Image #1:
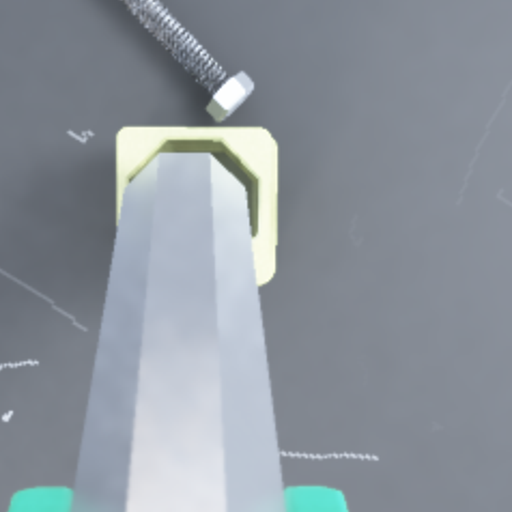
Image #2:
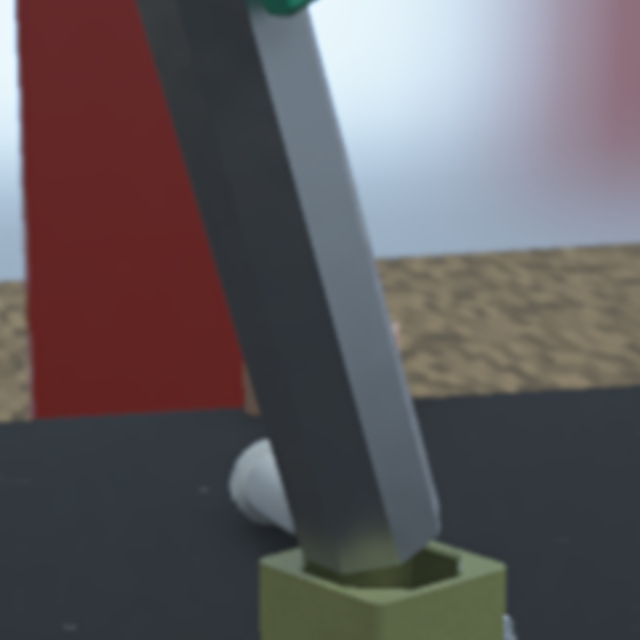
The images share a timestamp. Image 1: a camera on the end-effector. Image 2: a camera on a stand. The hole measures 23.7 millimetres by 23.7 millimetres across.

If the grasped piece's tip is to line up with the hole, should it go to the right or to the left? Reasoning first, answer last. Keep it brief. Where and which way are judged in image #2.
Tip at (370,530), hole at (380,563)
Gap along the axis ≈ 5.5 mm
Pushed straight in, it lands at (370,562)
Its miss has a component of 10.5 px to the left
Scale that way ≈ 6.46 px/mm
Offset = 10.5 / 6.46 = 1.6 mm
Final answer: Right

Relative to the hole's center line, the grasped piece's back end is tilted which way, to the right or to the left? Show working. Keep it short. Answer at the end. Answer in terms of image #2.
Tip at (370,530)
50 mm back along its center line: (294,260)
If it were straight, that would be at (372,219)
The difference has a component of 75.4 px to the left
At about 6.83 px/mm, that's 75.4 / 6.83 = 11.0 mm
Its back end leans asin(11.0 / 50) = 13° that way, so its tip points to the right
Final answer: Left

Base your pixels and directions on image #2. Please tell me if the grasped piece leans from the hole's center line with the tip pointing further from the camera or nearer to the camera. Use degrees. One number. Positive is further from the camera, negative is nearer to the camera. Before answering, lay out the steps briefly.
If it were straight, the grasped piece would be seen about 72° from end-on
It's seen about 56° from end-on
Its back end leans 72 - 56 = 16° nearer to the camera, so its tip points further from the camera
Final answer: 16
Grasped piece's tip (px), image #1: (184,212)
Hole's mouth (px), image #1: (193,206)
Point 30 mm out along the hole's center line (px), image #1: (183,203)
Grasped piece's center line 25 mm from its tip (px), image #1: (183,268)
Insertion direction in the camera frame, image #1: [0.03, -0.18, 0.98]
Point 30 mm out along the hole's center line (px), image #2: (382,381)
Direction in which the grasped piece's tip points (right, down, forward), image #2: [0.35, 0.82, 0.45]
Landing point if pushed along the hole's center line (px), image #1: (186,212)
